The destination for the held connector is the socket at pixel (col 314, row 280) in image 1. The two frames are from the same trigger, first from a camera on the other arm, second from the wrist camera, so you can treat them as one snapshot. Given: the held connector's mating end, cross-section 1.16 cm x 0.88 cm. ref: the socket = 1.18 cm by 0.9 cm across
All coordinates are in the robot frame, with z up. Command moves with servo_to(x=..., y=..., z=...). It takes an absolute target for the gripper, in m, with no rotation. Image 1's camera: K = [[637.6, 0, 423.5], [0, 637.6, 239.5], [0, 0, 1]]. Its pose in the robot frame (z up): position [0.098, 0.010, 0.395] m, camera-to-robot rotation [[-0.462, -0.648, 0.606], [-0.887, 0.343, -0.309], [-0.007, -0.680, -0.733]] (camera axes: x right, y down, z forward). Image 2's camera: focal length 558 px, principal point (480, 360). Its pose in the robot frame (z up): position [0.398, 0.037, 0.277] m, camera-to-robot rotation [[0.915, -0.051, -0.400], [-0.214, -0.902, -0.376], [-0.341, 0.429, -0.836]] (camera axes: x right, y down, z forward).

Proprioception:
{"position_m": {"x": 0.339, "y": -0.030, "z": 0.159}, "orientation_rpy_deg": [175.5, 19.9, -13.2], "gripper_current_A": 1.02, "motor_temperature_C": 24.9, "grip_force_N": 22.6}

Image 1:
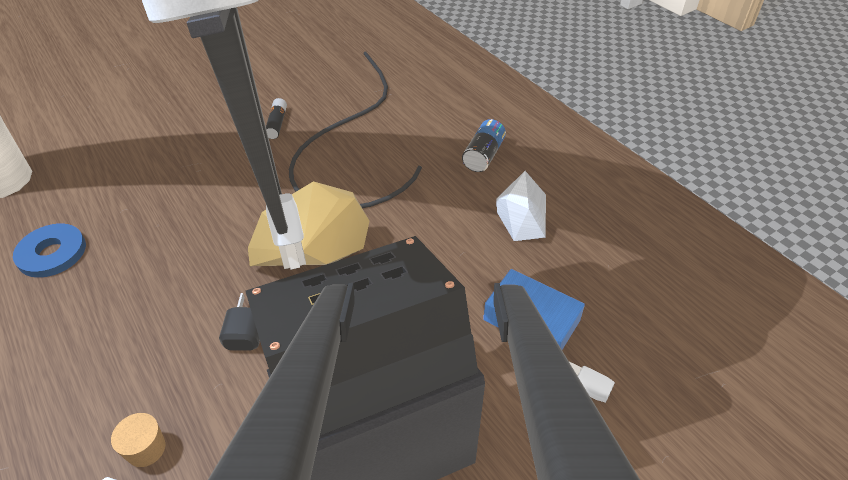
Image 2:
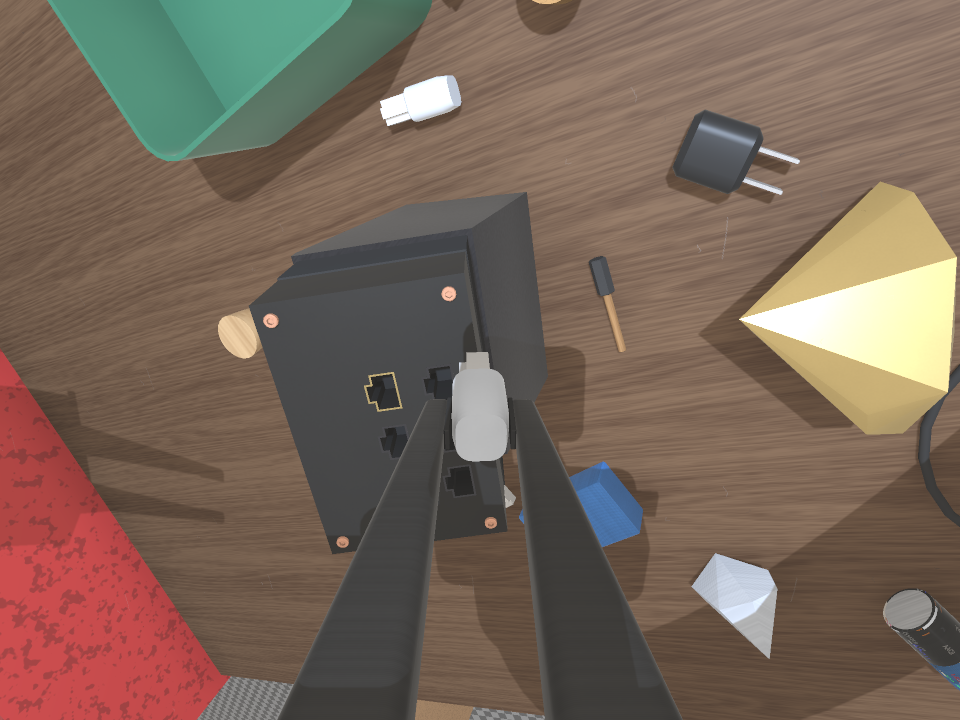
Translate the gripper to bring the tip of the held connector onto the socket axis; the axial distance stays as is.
servo_to(x=0.327, y=-0.036, z=0.163)
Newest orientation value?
[175.5, 19.9, -13.2]
